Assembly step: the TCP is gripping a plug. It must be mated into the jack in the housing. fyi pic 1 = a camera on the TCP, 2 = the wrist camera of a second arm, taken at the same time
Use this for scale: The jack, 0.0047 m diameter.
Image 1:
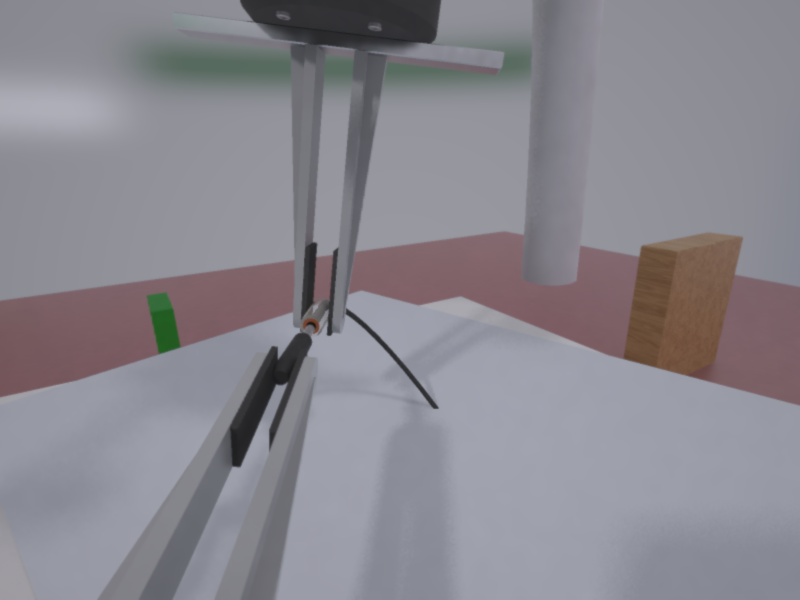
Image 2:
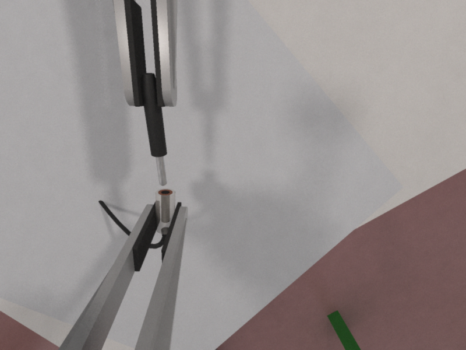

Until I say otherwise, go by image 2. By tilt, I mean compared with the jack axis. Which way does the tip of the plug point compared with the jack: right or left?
Right
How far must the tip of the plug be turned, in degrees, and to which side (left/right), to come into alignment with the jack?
6 degrees, left
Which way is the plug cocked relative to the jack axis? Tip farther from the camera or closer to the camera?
farther
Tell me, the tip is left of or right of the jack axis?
left
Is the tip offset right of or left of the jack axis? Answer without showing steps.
left
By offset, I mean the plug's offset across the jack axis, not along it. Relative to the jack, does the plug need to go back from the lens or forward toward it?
Back from the lens, 0.8 mm.
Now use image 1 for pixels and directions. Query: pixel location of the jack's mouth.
[311, 326]
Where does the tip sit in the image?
[310, 329]
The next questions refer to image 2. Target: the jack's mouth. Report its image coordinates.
[165, 192]
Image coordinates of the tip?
[163, 184]
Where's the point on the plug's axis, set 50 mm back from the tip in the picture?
[150, 87]
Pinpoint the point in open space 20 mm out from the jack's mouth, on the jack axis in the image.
[165, 157]
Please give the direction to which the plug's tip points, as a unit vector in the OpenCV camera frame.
[-0.02, 0.87, 0.50]
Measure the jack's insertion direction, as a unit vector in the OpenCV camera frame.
[-0.09, 0.93, 0.37]
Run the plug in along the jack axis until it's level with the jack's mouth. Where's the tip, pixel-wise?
[163, 193]
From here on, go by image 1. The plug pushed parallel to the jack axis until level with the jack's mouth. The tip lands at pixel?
[313, 324]
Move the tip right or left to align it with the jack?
left
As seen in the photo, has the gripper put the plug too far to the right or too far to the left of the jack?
It has put it too far to the right.
